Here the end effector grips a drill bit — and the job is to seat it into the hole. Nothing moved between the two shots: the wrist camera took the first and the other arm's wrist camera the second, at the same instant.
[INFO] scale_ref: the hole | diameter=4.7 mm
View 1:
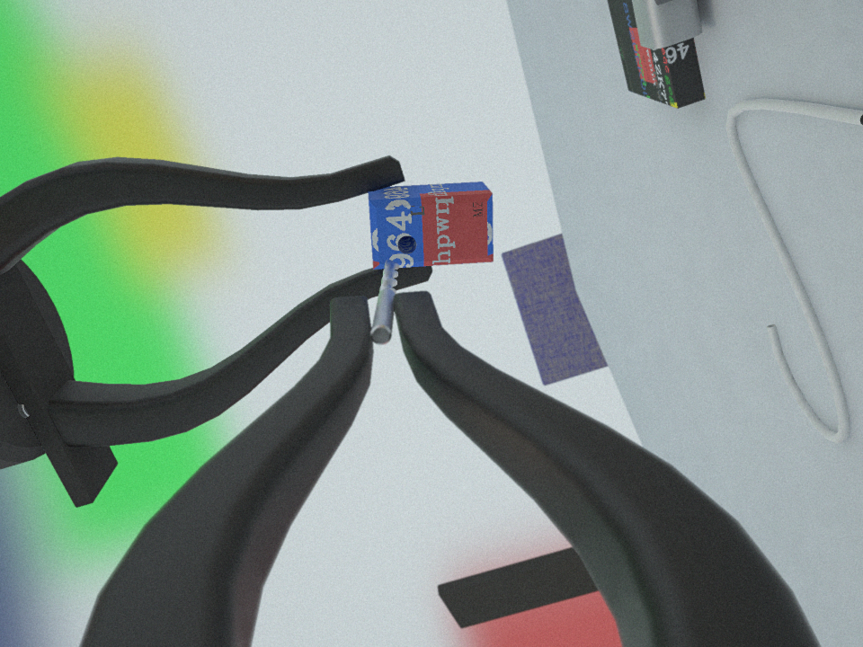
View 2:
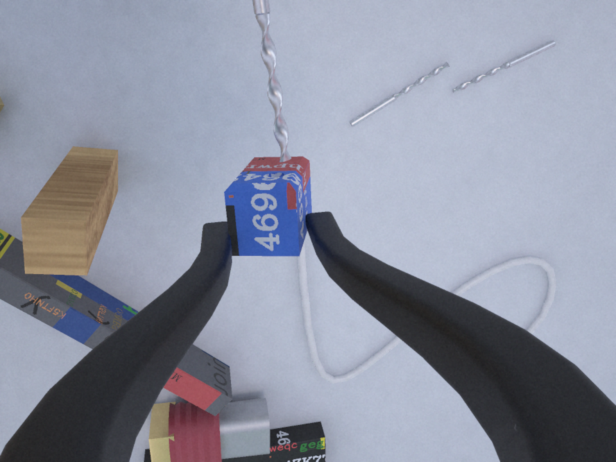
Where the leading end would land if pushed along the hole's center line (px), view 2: [286, 179]
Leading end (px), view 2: [285, 160]
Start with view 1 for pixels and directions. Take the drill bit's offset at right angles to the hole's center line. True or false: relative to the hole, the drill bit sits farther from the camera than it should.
True
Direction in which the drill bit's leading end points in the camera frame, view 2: [0.13, 0.91, 0.40]
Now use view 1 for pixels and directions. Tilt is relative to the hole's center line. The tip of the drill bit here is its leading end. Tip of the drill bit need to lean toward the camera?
Yes
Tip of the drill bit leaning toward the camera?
No
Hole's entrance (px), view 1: [407, 244]
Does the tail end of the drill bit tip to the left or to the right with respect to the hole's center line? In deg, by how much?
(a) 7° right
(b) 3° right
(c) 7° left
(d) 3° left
d
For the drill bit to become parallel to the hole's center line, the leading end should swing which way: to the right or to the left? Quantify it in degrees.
3° left
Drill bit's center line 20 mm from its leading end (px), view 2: [272, 75]
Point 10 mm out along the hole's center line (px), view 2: [273, 135]
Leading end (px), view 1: [392, 264]
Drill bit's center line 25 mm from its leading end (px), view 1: [388, 287]
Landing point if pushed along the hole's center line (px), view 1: [391, 259]
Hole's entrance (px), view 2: [275, 175]
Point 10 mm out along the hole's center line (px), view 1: [409, 255]
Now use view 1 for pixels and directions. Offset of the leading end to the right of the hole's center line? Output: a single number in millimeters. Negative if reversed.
-4.5
